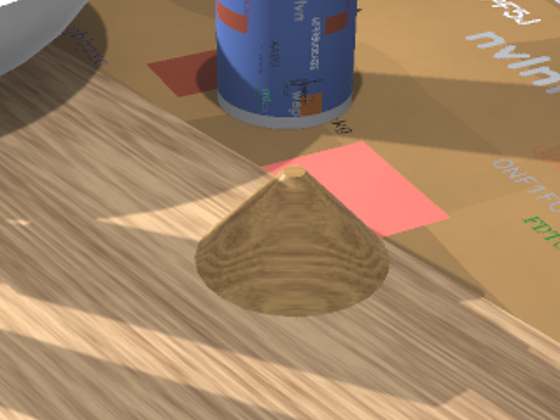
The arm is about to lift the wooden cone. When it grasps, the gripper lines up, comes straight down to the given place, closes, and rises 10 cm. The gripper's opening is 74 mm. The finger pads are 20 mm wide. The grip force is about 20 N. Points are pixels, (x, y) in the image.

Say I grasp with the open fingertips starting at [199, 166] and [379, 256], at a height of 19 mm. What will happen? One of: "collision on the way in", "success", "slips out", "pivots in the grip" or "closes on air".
slips out
